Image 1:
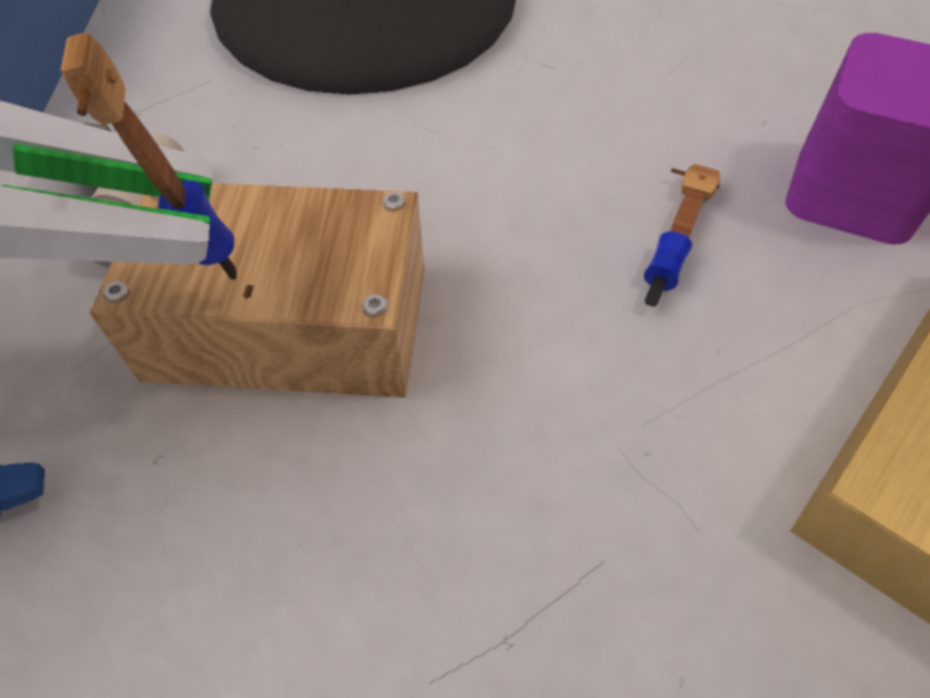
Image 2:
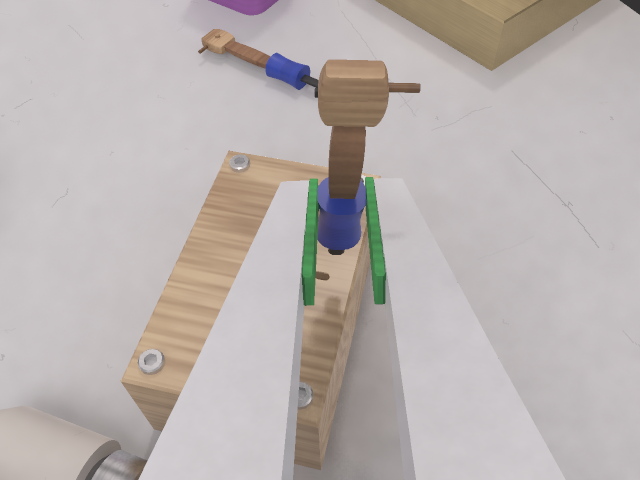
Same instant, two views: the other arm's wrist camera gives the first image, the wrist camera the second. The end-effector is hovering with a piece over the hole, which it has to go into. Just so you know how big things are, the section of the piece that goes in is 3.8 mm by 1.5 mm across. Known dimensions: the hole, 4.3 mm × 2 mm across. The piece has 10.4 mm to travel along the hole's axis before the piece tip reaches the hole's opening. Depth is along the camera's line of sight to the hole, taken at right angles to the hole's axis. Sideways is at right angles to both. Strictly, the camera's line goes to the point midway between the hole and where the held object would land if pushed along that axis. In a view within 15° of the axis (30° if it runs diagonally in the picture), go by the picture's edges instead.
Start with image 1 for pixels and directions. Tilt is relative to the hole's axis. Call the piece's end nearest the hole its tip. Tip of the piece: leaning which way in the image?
Right

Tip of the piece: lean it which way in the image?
Left

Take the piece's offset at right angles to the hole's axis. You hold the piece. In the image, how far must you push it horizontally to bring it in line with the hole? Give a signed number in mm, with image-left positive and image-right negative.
-1.5 mm

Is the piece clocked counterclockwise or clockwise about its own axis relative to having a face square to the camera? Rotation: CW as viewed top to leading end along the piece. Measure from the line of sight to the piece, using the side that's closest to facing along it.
Clockwise

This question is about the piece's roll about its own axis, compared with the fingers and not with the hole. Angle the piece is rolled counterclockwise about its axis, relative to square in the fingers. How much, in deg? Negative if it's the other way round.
0

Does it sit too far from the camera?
No.

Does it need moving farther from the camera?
Yes.

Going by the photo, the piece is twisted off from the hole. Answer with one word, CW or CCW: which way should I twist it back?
CW

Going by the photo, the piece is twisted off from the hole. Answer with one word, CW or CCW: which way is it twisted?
CCW
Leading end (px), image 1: (234, 275)
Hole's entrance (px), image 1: (248, 291)
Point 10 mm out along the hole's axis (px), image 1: (236, 263)
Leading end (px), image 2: (336, 252)
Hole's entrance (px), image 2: (320, 275)
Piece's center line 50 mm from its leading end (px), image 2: (351, 111)
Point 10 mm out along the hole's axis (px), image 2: (320, 252)
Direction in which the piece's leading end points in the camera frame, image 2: [-0.03, 0.47, 0.88]
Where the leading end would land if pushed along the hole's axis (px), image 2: (336, 276)
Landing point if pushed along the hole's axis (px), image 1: (246, 303)

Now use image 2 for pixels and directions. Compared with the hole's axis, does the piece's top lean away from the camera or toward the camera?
Toward

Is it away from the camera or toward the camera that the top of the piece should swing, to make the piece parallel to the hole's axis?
Away
